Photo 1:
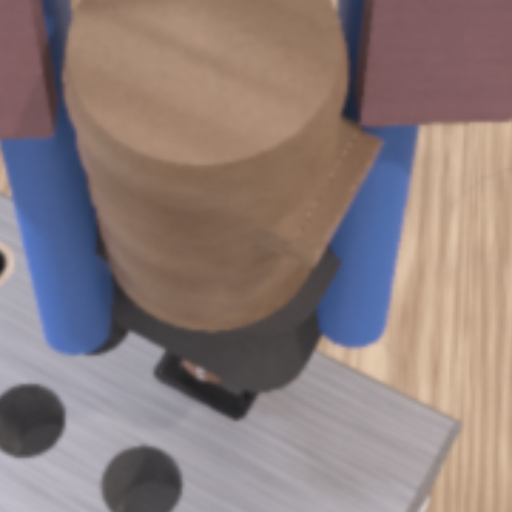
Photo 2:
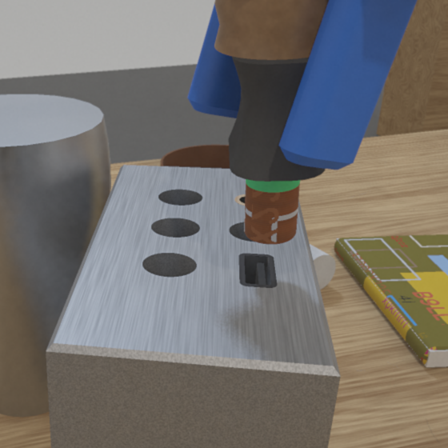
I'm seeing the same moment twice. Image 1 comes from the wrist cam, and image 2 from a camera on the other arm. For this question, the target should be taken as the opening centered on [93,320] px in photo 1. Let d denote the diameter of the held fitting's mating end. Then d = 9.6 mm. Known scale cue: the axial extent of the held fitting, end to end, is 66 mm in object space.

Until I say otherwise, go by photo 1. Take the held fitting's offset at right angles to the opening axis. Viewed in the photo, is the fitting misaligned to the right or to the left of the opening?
Right

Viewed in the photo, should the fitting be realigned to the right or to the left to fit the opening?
Left

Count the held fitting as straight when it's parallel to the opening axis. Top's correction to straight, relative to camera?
5.1° away from the camera.

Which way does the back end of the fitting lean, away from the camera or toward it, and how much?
Toward the camera, 5.1 degrees.

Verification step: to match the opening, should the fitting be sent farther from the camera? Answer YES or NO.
YES

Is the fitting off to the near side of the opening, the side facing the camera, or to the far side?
near

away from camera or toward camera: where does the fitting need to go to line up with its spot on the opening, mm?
away from camera, 12 mm
